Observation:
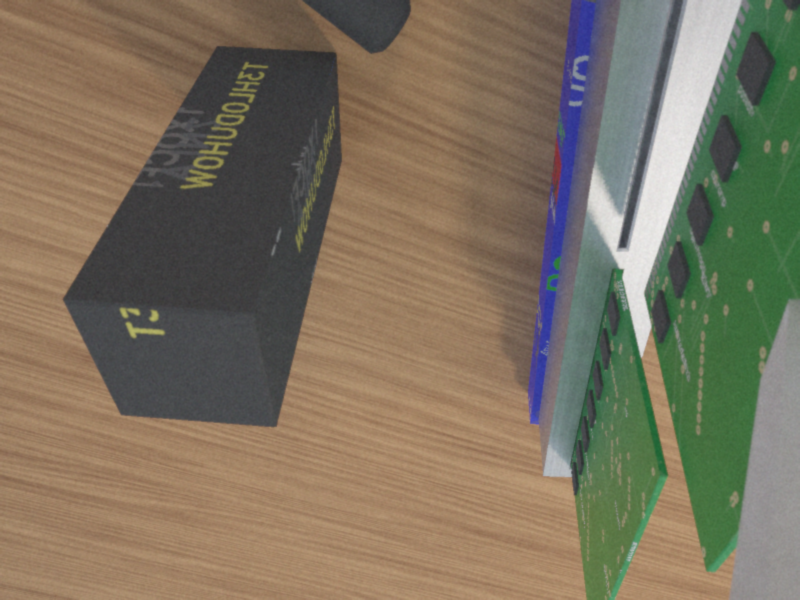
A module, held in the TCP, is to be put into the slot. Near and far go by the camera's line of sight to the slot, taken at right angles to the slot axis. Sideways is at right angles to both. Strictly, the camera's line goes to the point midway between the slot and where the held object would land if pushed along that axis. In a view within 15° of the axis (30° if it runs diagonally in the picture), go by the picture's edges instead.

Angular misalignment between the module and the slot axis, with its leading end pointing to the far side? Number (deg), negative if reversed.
-1

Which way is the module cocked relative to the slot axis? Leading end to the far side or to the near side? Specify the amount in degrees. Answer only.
1° to the near side

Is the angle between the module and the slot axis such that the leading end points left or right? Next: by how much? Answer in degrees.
2° right

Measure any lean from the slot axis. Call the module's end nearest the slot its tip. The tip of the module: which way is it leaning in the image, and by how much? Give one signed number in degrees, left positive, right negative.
-2°

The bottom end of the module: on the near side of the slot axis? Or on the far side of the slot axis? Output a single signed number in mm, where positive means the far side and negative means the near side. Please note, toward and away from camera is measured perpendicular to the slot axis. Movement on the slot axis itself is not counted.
+3.2

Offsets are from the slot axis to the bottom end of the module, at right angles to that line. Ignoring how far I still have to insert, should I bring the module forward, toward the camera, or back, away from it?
I should bring it forward.

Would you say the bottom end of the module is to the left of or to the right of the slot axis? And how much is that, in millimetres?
3.6 mm right

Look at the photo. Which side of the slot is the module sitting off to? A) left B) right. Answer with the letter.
B

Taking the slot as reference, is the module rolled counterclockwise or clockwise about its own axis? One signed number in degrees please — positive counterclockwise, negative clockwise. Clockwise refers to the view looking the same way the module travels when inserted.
-2

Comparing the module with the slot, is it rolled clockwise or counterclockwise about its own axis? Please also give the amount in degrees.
2° clockwise
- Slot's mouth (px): (665, 58)
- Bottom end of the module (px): (711, 103)
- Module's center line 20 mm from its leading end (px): (740, 171)
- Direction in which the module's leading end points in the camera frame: [0.08, -0.74, 0.67]
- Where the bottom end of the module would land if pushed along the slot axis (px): (690, 61)
